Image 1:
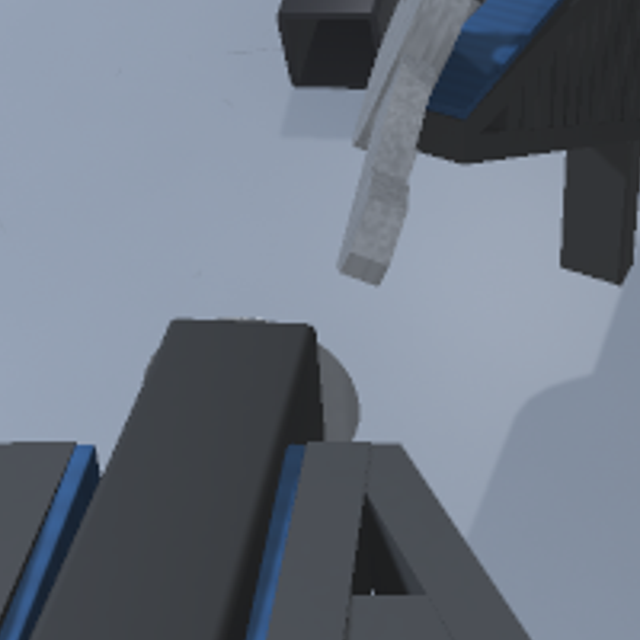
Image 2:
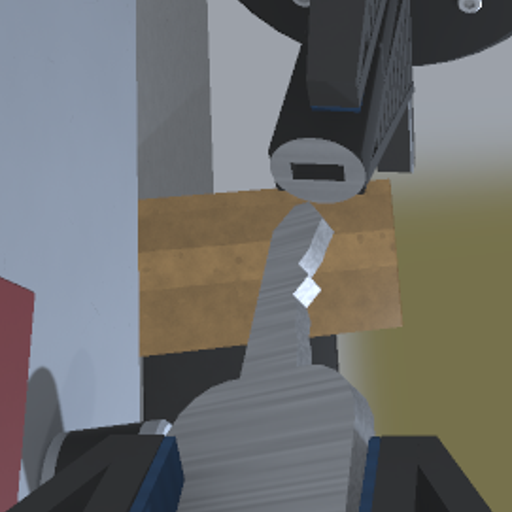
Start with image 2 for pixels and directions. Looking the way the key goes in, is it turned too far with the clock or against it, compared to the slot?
Against it
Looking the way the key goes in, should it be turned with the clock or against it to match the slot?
With it
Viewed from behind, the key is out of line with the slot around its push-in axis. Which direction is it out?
Counterclockwise
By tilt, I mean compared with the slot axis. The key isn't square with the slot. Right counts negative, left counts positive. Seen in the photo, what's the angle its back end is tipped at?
-2°
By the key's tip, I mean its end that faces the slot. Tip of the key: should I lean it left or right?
Right.
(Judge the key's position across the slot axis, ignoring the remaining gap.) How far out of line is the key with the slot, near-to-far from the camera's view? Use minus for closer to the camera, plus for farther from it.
-5.0 mm
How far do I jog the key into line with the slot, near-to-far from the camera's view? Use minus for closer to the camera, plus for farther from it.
+5.0 mm
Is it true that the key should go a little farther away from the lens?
Yes
